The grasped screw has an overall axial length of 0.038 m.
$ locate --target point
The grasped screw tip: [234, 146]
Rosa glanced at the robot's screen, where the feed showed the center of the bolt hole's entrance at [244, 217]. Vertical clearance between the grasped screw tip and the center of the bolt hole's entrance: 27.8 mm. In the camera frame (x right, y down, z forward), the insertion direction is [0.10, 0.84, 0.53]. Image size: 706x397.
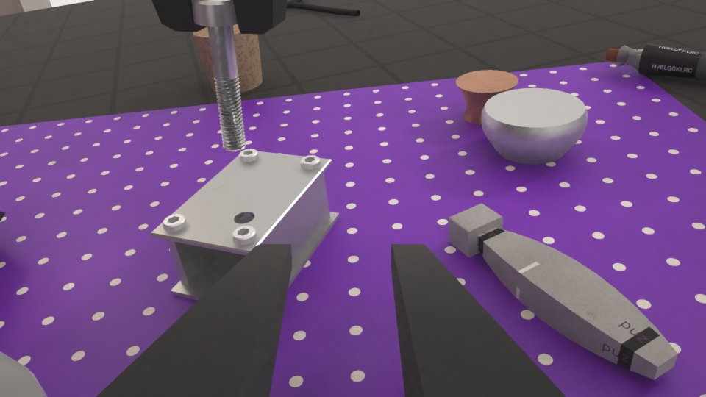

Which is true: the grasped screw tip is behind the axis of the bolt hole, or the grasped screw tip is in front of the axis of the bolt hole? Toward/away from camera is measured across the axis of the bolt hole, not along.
In front
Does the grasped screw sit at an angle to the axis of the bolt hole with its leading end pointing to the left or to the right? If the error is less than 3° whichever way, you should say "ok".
Left
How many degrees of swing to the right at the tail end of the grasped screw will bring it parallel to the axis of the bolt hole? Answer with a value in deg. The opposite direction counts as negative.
-6
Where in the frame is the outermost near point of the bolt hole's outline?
[245, 223]
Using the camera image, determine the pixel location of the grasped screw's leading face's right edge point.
[245, 145]
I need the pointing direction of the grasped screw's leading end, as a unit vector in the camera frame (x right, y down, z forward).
[-0.01, 0.85, 0.53]
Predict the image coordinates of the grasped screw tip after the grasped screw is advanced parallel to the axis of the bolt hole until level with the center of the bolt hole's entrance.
[255, 232]
